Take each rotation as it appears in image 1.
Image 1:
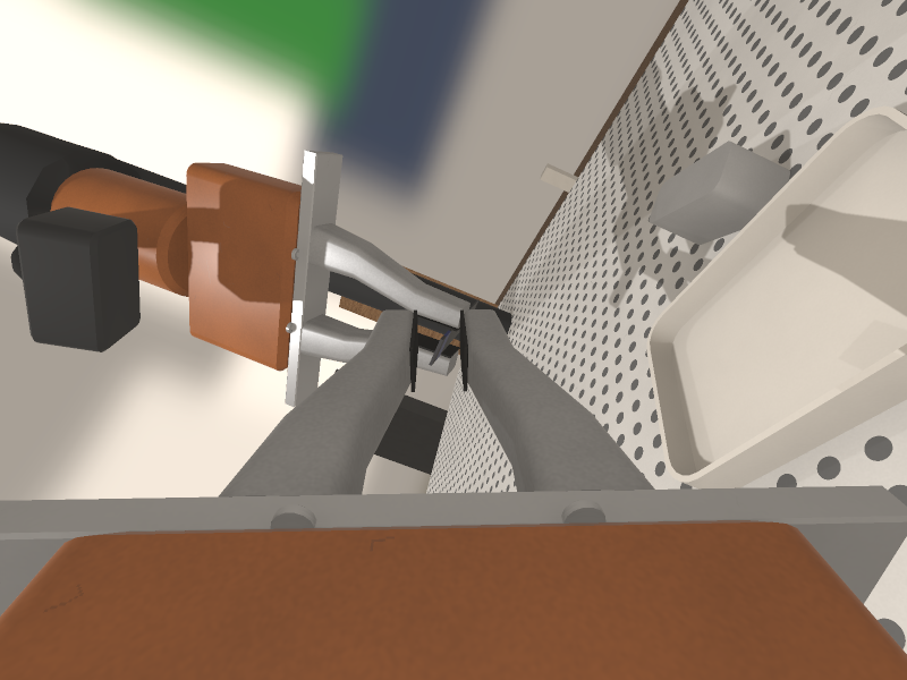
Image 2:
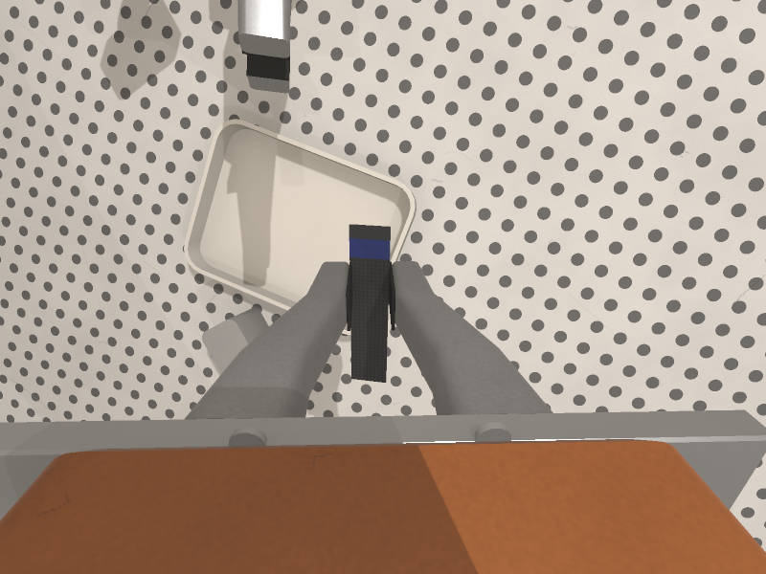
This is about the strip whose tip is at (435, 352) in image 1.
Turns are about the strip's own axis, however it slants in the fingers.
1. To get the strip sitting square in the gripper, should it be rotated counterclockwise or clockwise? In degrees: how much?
11 deg counterclockwise
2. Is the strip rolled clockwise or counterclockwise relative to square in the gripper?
Clockwise
